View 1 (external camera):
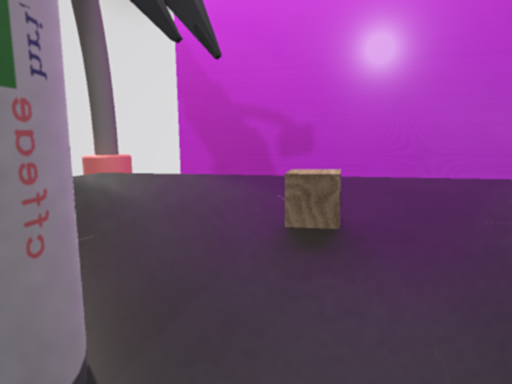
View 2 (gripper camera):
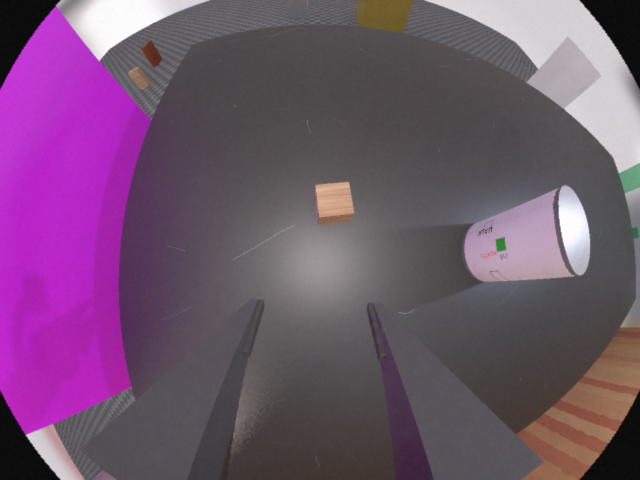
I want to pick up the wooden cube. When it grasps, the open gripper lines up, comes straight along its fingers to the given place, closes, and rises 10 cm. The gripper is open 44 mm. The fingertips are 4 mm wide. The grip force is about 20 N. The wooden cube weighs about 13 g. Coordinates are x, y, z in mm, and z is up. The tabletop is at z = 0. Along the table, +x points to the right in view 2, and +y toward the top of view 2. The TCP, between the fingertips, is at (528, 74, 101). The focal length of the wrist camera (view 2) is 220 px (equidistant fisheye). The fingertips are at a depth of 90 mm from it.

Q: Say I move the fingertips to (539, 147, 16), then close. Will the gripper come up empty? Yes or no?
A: No

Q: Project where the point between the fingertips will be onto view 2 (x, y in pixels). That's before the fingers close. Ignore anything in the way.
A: (328, 204)
